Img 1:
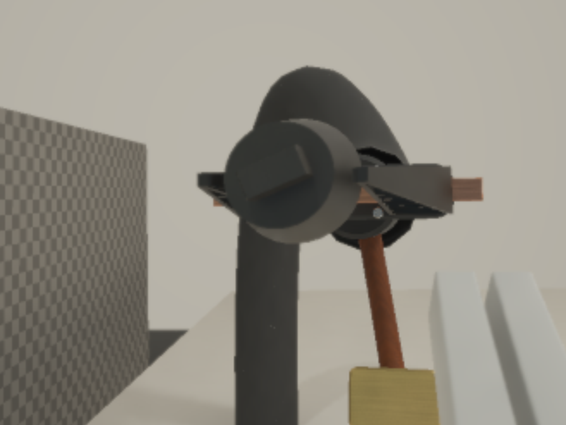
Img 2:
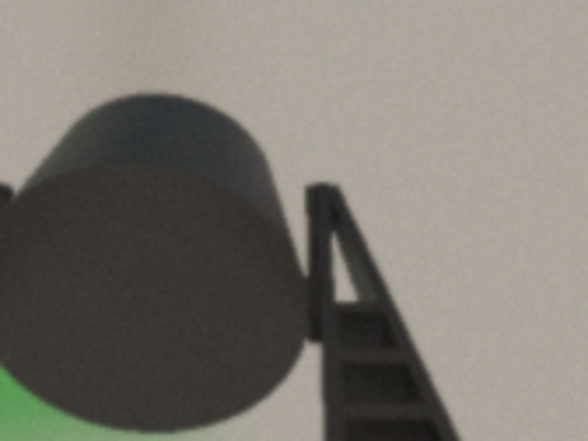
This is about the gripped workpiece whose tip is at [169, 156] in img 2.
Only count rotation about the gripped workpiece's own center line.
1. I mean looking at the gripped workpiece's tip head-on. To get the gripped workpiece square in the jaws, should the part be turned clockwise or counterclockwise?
Clockwise
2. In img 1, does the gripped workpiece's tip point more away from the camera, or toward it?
Toward
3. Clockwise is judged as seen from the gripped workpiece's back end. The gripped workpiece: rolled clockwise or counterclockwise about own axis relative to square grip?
Clockwise
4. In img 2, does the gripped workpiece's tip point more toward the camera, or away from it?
Away
